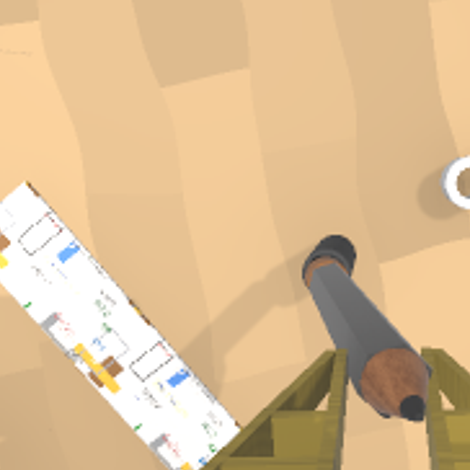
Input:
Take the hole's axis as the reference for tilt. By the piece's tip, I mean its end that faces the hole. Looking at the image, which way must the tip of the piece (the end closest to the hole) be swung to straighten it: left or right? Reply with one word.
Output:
right
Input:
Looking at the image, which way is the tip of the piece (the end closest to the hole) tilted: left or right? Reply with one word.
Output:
left
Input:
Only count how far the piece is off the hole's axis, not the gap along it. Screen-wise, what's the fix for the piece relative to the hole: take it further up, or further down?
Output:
Take it further down on the screen.
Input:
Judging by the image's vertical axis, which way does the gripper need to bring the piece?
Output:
Down
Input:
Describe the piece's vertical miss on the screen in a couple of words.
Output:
Too far up
